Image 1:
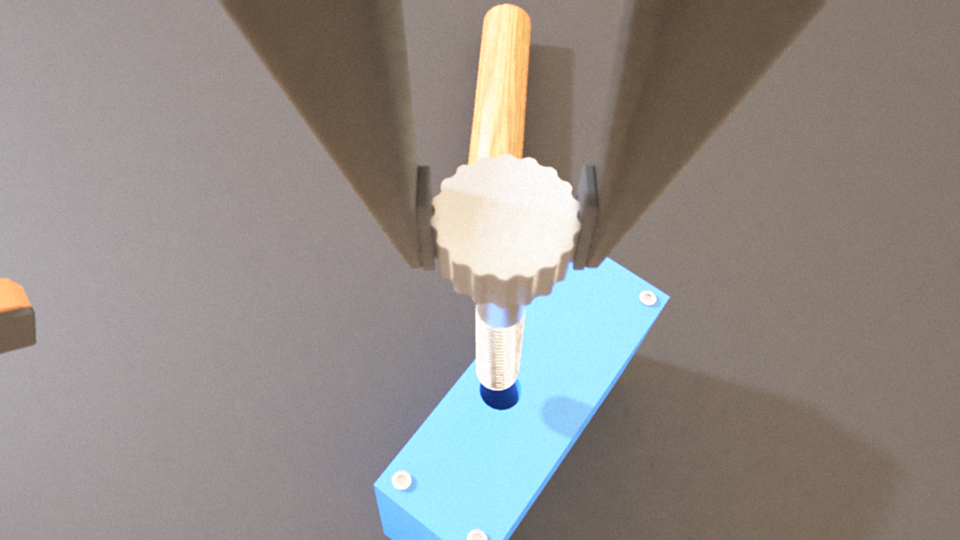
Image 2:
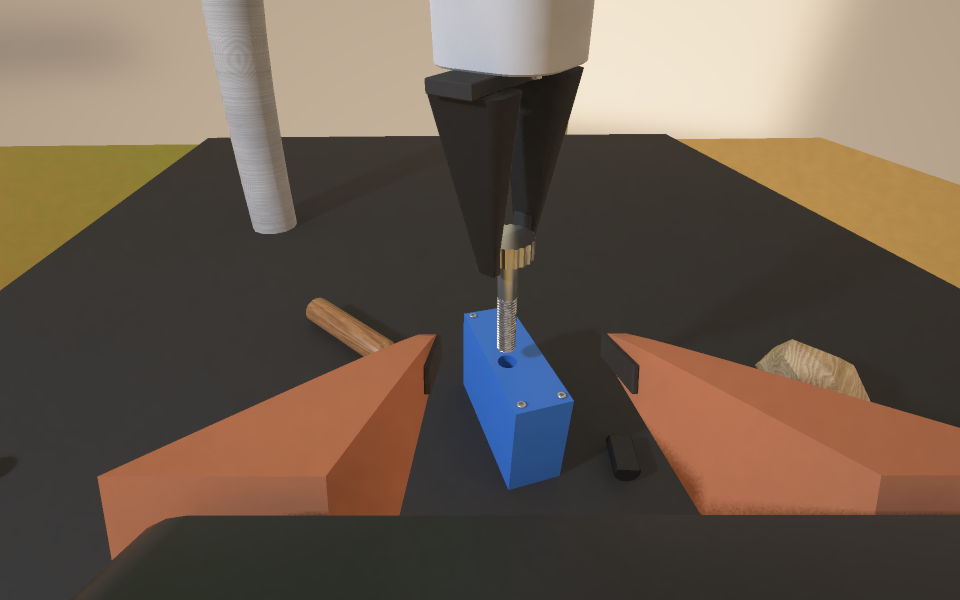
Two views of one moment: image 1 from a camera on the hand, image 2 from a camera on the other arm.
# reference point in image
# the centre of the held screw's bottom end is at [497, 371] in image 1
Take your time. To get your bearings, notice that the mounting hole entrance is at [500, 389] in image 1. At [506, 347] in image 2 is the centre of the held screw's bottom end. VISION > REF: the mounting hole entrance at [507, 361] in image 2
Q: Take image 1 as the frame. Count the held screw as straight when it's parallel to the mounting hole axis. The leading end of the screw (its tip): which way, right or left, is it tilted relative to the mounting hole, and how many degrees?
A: Right, 4°

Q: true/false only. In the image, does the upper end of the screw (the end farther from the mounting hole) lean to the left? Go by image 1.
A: true

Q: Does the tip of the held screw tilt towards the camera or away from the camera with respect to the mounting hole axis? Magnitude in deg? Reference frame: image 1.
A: 1° away
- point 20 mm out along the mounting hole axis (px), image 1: [507, 364]
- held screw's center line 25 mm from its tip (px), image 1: [499, 334]
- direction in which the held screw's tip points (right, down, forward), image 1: [0.00, 0.50, 0.87]
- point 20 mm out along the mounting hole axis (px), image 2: [509, 337]
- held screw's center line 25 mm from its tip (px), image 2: [506, 316]
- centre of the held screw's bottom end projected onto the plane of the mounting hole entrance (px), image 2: [504, 363]
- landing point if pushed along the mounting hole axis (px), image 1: [493, 388]
